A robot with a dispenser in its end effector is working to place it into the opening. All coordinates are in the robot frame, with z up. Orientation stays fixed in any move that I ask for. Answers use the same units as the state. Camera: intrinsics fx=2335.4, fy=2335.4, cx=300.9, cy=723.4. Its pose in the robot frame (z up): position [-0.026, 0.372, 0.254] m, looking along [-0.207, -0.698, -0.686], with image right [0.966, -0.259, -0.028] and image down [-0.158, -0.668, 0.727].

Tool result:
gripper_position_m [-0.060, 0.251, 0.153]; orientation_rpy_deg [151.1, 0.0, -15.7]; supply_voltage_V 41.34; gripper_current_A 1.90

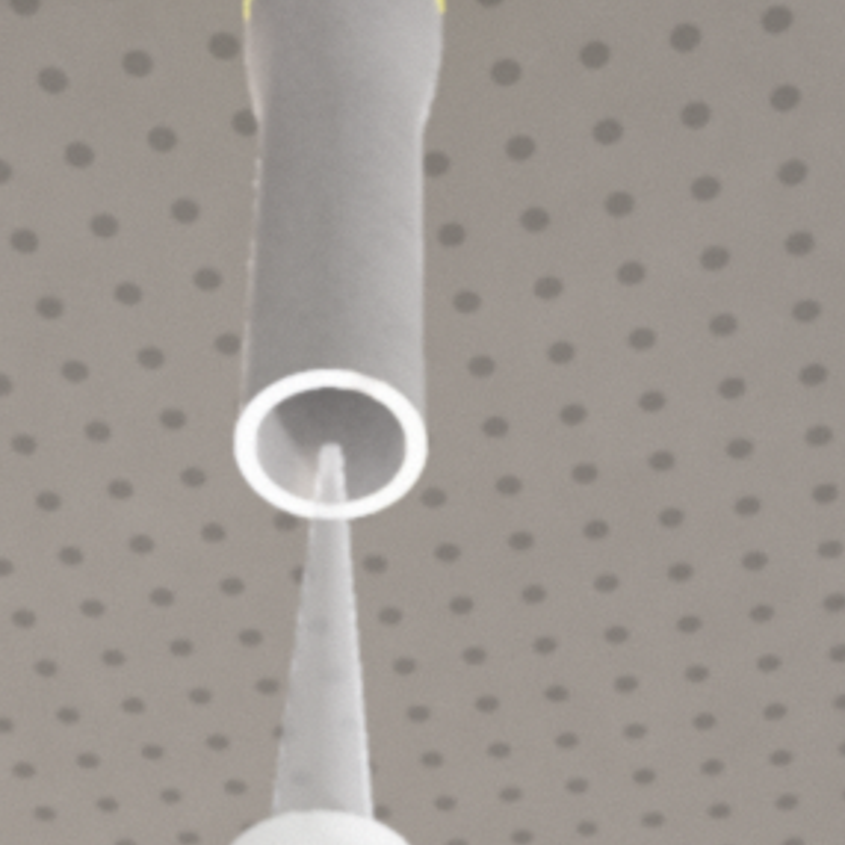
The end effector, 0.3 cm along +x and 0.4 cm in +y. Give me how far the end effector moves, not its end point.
[0.003, 0.004, 0.000]
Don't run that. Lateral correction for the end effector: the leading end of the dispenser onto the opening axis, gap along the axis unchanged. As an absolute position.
[-0.061, 0.249, 0.153]
